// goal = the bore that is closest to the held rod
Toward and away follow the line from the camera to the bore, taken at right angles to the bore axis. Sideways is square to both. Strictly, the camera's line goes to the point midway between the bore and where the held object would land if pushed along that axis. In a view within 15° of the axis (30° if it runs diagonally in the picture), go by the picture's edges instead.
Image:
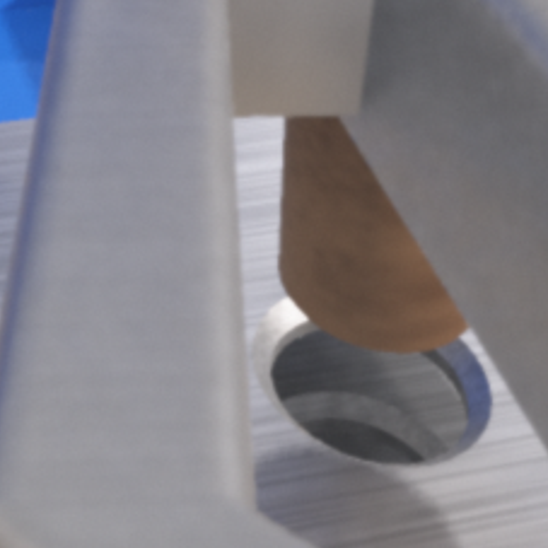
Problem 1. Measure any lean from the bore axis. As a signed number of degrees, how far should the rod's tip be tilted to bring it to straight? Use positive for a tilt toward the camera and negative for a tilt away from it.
+2°

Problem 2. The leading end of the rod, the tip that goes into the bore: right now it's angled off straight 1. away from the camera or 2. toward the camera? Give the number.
1

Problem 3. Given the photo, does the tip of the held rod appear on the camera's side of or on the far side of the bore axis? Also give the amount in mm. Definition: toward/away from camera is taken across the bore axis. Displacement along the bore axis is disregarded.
0.9 mm to the far side

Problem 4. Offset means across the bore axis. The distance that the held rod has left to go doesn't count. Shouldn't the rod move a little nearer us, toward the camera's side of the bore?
Yes

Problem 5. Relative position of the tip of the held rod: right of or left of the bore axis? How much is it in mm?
0.3 mm left

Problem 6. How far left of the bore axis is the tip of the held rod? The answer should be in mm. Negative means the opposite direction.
0.3

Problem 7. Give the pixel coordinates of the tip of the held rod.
[376, 277]

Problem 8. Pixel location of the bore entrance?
[369, 370]

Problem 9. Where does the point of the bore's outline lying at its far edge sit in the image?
[376, 304]

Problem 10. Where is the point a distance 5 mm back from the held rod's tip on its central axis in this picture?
[379, 238]

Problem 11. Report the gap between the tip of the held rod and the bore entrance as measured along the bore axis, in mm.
11.1

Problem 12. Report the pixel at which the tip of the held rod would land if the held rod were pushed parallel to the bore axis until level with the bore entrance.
[366, 363]

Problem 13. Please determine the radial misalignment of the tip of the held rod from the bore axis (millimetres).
1.0
